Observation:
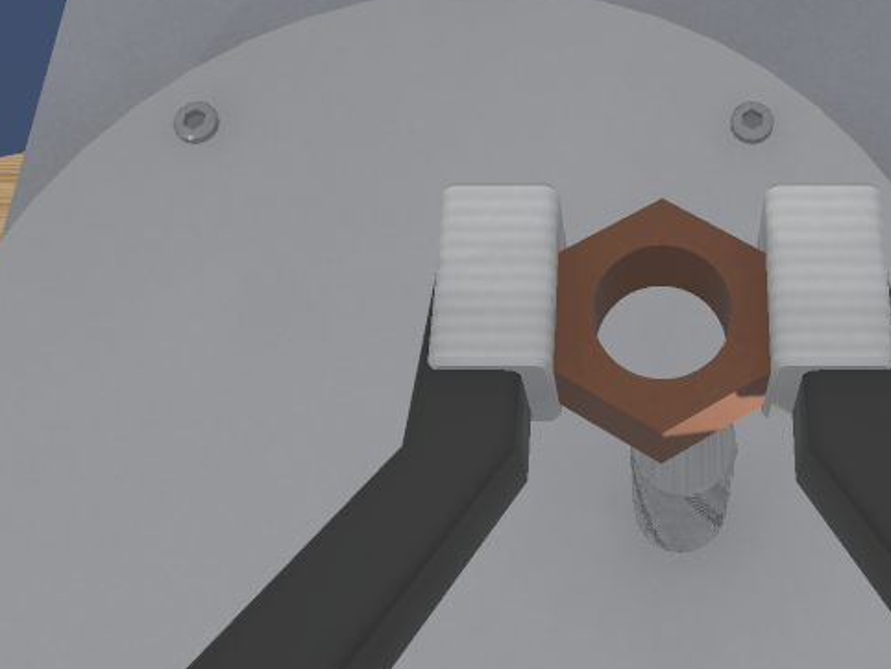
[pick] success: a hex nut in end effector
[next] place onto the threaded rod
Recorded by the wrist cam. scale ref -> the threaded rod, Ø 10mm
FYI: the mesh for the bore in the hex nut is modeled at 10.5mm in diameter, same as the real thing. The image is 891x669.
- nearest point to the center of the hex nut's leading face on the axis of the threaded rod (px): x=686, y=375
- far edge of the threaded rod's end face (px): x=684, y=388
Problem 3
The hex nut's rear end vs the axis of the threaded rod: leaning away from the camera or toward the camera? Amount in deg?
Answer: 0 deg
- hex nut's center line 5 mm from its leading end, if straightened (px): x=661, y=326
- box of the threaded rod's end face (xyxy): [631, 388, 735, 494]
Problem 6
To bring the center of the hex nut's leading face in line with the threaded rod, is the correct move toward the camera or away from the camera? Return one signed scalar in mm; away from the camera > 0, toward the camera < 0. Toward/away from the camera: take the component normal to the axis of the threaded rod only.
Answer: -2.2
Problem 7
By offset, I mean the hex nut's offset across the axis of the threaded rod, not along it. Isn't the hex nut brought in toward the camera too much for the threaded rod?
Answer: No
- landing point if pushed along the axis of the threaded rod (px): x=661, y=415
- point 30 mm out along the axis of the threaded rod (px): x=688, y=325
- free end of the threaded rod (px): x=683, y=440
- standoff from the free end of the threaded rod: 18.5 mm
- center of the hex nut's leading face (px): x=661, y=348
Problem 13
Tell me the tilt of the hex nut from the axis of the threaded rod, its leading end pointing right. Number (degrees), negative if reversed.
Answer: -1
